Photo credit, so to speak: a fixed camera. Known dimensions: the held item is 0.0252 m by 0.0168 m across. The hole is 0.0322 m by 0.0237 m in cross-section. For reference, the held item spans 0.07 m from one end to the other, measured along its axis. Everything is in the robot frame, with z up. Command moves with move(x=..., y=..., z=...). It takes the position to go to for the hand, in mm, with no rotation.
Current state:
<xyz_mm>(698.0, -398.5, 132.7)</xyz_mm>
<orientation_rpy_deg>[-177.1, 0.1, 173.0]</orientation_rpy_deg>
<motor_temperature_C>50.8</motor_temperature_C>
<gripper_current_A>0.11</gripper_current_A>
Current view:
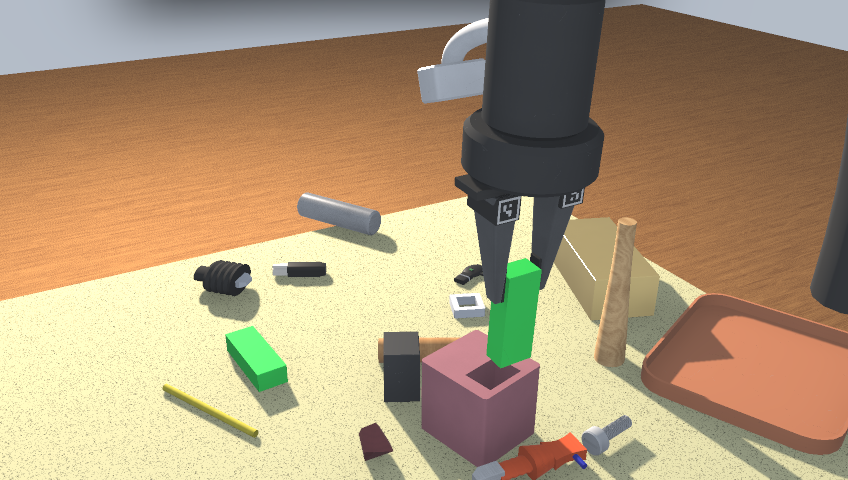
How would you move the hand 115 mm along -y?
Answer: move(x=698.0, y=-513.5, z=132.7)

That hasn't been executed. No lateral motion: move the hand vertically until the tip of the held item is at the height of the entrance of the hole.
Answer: move(x=698.0, y=-398.5, z=112.0)

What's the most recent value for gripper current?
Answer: 0.11 A
